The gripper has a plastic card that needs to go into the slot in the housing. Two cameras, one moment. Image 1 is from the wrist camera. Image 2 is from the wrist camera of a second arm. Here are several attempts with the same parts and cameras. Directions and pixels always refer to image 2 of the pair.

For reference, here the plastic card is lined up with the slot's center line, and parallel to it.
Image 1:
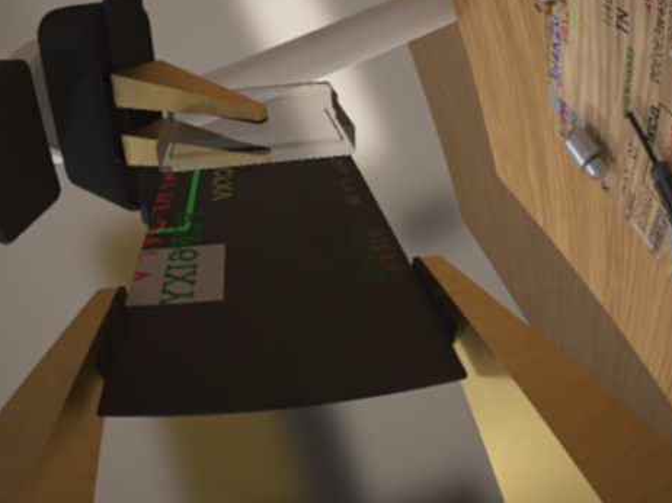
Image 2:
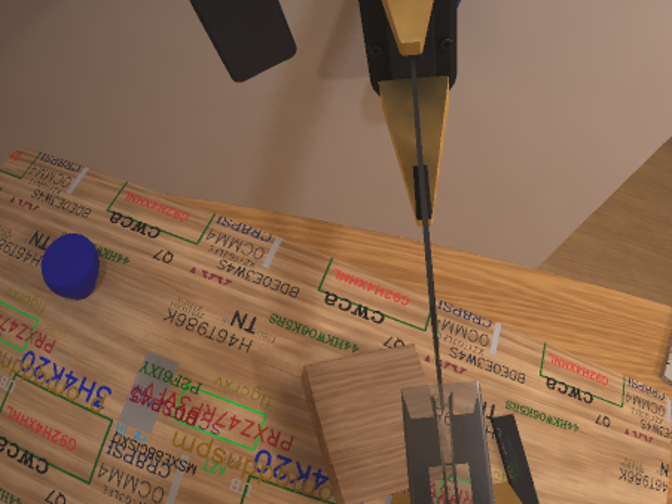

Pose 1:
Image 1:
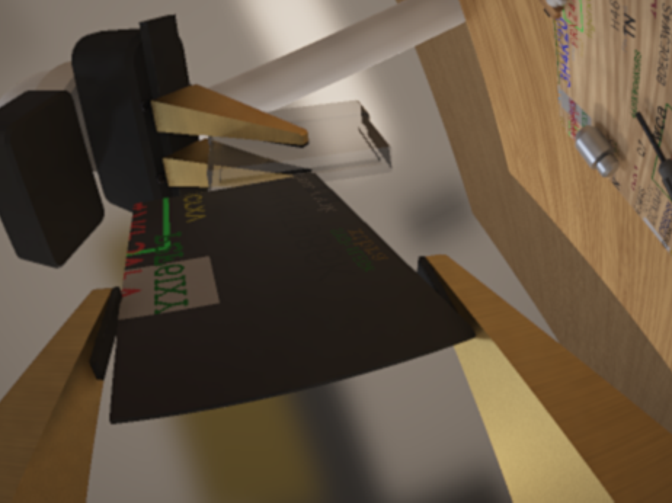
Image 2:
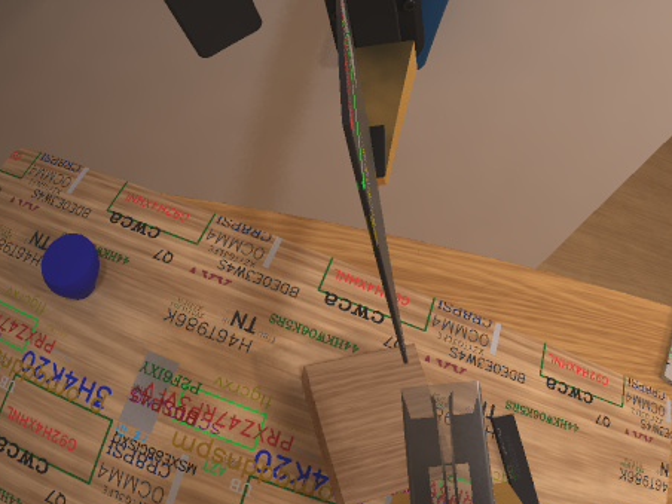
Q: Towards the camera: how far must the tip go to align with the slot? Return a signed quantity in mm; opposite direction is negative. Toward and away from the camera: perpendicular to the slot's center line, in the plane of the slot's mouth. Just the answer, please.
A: -23.6
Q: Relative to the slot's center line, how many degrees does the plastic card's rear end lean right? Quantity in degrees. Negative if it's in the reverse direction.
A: -6
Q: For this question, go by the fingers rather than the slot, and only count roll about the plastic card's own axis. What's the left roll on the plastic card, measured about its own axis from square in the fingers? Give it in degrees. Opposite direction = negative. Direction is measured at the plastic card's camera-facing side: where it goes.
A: -1
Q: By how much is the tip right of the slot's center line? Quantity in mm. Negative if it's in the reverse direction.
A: -8.1

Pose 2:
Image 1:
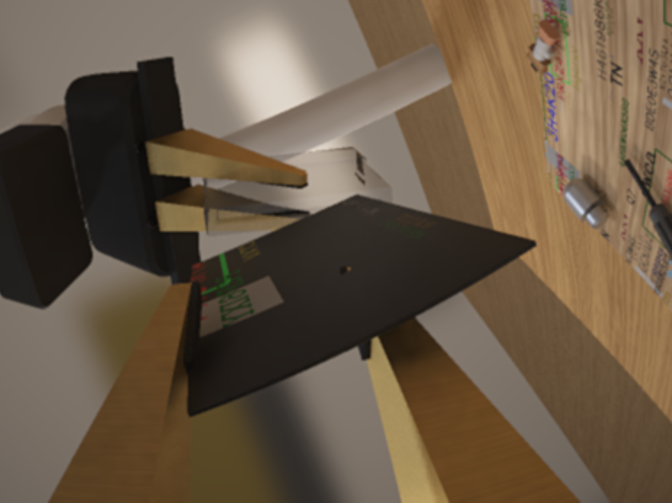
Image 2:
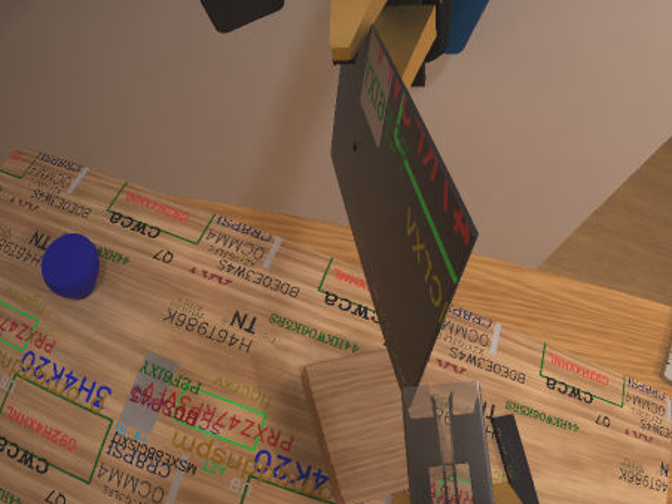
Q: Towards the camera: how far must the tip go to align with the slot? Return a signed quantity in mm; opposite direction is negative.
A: -9.6
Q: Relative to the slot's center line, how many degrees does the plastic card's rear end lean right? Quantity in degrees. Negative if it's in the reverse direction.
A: -13
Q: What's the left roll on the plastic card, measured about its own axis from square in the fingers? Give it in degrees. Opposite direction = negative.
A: -17
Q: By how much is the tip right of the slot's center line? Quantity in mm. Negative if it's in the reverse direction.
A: -0.6

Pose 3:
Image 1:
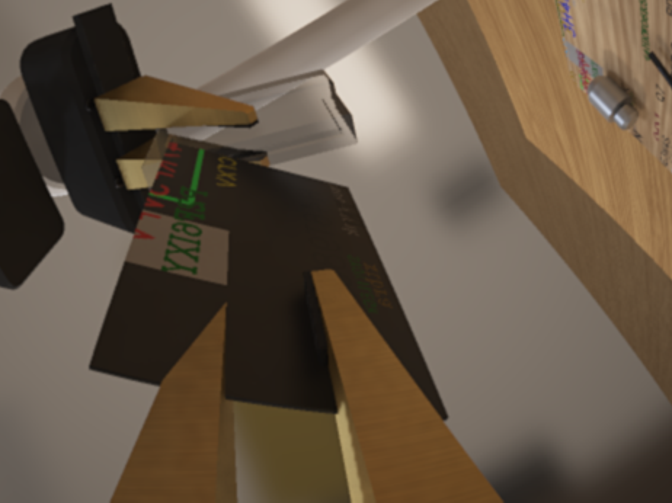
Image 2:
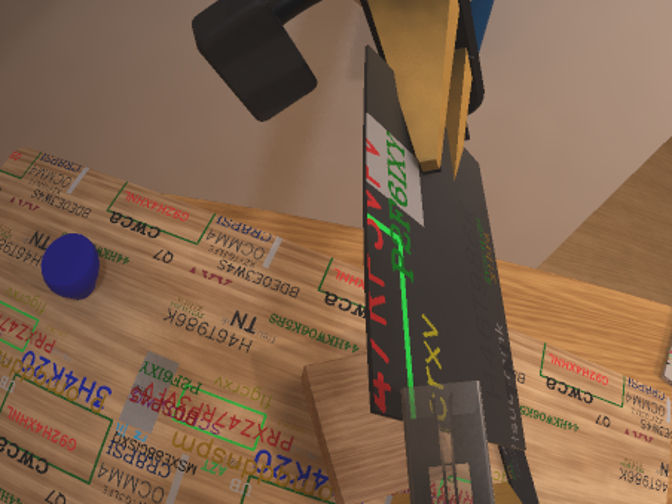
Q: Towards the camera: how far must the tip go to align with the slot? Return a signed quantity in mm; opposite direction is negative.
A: 2.6
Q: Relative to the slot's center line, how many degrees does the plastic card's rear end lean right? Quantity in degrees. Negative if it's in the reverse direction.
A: 0
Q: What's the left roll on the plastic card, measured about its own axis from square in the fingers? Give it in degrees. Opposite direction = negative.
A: 21
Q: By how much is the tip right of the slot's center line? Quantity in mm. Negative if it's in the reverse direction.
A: 3.9
